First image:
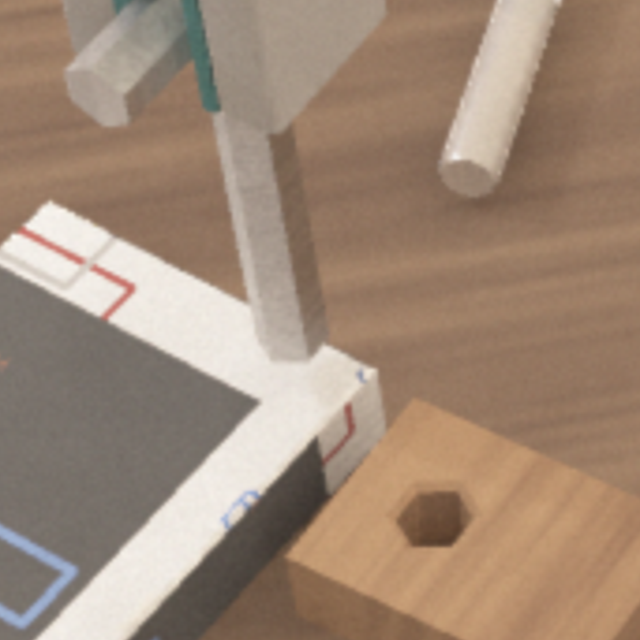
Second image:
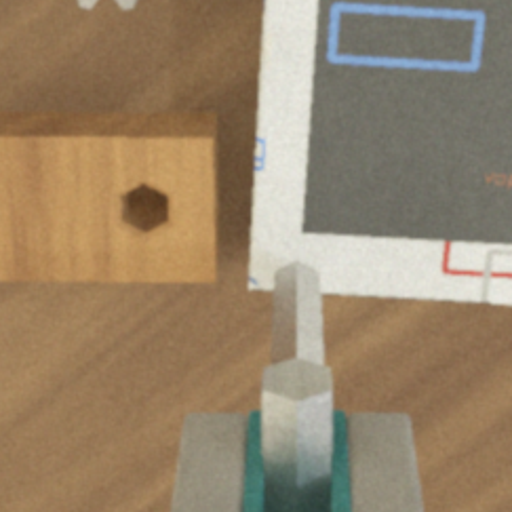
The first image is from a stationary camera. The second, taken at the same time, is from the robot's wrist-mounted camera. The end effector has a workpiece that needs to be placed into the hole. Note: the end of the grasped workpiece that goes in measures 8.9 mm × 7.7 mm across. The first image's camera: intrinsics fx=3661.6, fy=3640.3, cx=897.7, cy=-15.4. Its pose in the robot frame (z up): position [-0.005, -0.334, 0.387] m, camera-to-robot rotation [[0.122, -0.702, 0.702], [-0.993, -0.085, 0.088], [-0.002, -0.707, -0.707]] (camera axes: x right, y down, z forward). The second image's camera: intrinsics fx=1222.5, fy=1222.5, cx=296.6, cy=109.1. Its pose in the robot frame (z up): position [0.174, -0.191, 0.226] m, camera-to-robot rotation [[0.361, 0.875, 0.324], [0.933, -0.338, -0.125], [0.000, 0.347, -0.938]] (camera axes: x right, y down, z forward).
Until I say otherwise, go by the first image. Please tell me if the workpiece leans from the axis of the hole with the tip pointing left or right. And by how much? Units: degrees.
0 degrees

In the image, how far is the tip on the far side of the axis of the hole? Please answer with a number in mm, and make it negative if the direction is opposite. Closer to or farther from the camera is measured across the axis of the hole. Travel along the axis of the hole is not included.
25

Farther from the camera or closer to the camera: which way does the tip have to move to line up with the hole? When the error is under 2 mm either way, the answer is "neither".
Closer

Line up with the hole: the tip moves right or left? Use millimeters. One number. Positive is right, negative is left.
13

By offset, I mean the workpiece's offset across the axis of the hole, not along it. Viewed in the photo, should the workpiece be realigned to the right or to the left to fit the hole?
Right
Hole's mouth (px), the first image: [433, 514]
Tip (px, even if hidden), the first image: [293, 341]
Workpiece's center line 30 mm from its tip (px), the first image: [262, 175]
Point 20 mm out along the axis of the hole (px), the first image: [417, 409]
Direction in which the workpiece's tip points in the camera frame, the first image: [0.00, 0.71, 0.71]
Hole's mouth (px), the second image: [144, 210]
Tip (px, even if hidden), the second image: [297, 281]
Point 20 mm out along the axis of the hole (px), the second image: [128, 265]
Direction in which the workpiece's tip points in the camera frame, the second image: [0.00, -0.35, 0.94]
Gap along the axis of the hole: 7 mm
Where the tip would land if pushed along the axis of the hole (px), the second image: [297, 263]
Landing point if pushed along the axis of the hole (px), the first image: [300, 376]

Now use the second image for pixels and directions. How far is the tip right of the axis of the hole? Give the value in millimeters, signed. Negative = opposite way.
27

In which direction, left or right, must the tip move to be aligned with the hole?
Left
